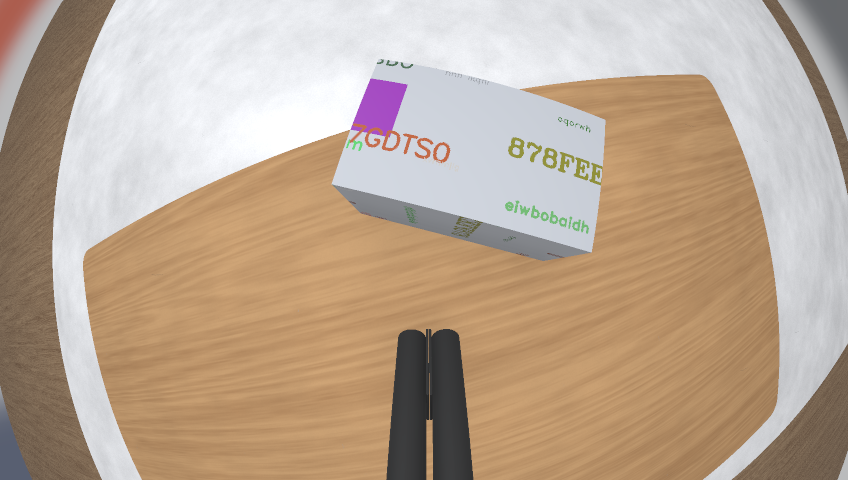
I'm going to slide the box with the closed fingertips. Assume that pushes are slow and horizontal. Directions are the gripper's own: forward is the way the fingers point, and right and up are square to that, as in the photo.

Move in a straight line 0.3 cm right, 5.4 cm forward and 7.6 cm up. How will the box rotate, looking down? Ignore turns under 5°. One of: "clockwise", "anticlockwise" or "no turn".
clockwise
